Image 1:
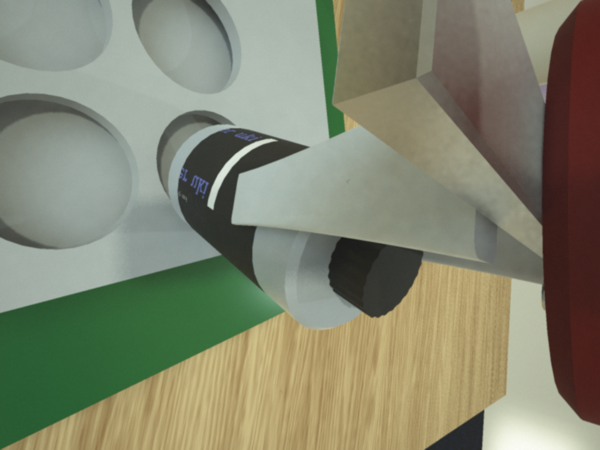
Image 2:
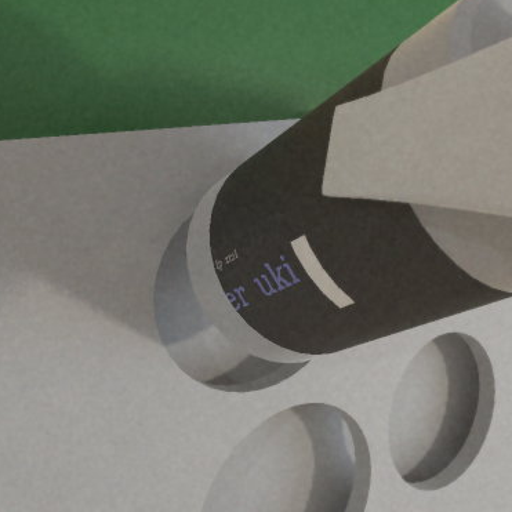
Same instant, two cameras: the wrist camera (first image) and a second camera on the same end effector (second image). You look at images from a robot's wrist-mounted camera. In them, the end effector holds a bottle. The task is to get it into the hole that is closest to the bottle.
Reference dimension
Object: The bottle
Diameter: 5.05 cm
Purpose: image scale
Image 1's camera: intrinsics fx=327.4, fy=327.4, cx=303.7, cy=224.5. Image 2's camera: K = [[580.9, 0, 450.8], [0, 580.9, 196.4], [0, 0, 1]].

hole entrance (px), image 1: (212, 167)
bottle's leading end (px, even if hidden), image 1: (222, 180)
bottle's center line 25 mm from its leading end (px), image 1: (250, 195)
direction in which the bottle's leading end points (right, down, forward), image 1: [-0.64, -0.35, 0.69]
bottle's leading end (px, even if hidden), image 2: (282, 262)
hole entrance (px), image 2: (261, 287)
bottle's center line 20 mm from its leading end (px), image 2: (330, 237)
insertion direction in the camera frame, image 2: [-0.73, 0.00, 0.69]
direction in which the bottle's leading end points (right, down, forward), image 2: [-0.72, 0.35, 0.60]
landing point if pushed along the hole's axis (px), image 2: (263, 259)
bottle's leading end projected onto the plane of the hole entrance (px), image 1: (211, 182)
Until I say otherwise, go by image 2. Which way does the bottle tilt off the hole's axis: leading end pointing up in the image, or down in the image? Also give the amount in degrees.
down, 21 degrees
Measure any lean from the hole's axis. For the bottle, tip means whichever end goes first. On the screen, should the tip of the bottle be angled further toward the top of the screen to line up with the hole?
Yes
